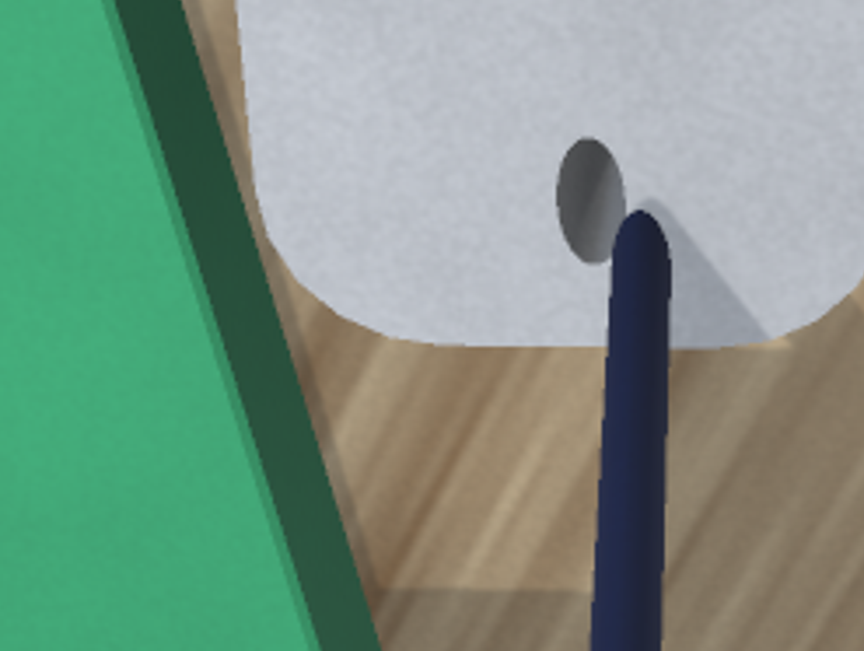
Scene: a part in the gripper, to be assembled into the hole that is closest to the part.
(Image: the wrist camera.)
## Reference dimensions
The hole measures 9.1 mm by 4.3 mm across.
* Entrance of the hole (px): (591, 202)
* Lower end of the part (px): (641, 267)
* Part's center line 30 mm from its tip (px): (629, 561)
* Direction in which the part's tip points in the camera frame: [0.06, -0.44, 0.89]
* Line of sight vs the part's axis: 32°
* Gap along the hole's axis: 2.7 mm
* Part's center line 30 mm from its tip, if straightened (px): (600, 552)
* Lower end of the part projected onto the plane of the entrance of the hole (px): (644, 245)
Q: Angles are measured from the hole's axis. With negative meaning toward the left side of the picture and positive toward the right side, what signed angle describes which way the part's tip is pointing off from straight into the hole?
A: -3°
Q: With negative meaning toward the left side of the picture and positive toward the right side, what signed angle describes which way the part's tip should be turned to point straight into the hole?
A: +3°
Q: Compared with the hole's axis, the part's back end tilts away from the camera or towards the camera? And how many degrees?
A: Away, 1°
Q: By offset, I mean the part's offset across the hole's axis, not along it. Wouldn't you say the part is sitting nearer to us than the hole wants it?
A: No
